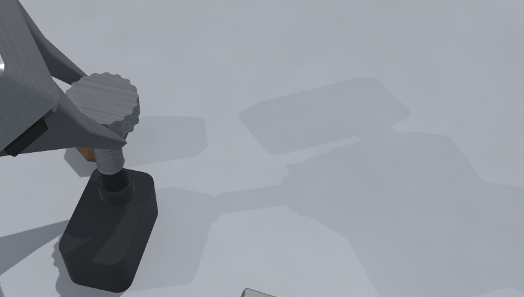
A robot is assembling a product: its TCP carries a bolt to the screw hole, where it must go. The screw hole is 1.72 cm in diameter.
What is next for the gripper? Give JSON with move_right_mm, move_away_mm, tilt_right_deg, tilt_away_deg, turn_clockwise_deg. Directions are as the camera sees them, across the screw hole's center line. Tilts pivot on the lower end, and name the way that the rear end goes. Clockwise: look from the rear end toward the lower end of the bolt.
{"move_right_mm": 0.8, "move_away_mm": -3.7, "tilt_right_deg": -3, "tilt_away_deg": 1, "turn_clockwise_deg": 0}

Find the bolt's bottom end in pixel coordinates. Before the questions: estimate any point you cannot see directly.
(110, 164)

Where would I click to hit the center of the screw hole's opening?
(114, 180)

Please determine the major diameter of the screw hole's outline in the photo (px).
29

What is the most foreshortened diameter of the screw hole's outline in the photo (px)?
23

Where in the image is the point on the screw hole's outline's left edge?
(100, 183)

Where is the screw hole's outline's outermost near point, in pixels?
(117, 191)

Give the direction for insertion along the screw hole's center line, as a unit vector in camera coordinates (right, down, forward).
[-0.04, 0.63, 0.77]

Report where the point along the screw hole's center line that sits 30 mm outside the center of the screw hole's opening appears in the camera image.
(108, 148)

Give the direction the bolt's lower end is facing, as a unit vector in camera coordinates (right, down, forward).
[-0.10, 0.63, 0.77]

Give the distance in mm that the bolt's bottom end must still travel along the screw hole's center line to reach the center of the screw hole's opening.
10.9 mm

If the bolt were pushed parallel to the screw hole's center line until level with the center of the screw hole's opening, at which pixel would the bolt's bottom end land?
(112, 175)

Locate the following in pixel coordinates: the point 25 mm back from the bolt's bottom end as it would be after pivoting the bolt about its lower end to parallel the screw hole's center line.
(104, 137)
